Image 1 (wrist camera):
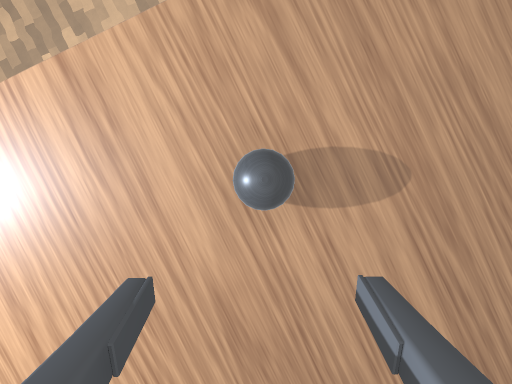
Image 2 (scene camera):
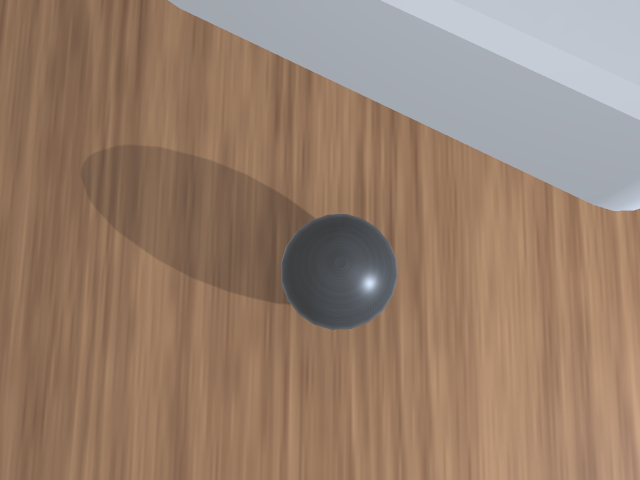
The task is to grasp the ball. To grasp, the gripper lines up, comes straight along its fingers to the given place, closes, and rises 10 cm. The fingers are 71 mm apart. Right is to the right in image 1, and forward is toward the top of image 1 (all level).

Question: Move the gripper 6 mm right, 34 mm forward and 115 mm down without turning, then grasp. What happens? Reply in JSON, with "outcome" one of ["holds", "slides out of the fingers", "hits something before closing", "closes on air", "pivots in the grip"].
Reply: {"outcome": "closes on air"}

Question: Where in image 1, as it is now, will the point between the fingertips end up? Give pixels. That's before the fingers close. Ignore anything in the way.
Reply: [263, 186]
